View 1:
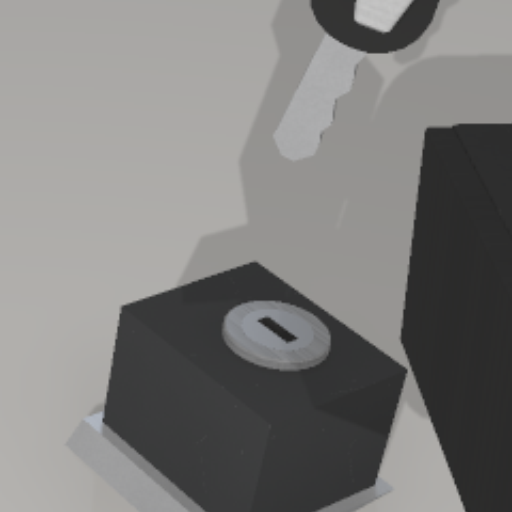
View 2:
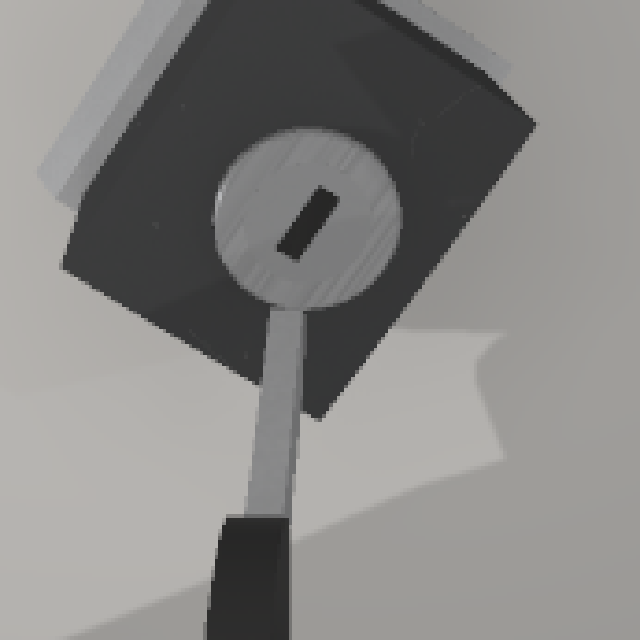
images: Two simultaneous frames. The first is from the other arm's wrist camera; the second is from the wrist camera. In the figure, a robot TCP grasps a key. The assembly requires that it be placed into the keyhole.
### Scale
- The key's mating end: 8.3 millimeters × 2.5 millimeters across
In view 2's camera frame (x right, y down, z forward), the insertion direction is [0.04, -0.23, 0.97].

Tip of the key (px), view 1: [289, 154]
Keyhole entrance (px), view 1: [277, 329]
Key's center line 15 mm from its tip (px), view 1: [322, 91]
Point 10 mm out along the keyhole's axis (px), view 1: [287, 287]
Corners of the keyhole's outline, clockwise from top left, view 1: [256, 320], [267, 316], [298, 339], [287, 343]
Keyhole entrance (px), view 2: [308, 223]
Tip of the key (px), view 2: [289, 327]
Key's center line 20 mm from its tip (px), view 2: [271, 499]
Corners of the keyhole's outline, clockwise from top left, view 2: [319, 184], [341, 199], [297, 262], [274, 248]
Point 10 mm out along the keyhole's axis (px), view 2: [314, 254]
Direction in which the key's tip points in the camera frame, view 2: [0.15, -0.46, 0.88]
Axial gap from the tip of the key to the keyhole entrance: 0.0399 m
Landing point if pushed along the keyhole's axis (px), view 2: [268, 185]
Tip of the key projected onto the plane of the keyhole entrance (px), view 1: [249, 334]

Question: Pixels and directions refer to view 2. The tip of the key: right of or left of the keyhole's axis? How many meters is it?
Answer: 0.0035 m left

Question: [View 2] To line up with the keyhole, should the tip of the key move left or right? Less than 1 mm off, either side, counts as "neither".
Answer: Right

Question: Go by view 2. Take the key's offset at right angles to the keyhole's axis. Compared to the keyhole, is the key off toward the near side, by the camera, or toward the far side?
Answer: Toward the near side, 5.3 mm.

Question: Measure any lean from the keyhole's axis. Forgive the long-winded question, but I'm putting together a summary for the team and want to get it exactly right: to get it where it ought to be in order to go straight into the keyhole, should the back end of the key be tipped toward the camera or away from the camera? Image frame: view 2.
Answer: Toward

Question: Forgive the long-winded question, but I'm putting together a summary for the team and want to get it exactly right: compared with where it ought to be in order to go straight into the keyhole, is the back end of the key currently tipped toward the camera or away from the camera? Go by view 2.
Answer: Away

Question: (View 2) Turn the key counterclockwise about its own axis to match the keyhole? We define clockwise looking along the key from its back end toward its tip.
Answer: No
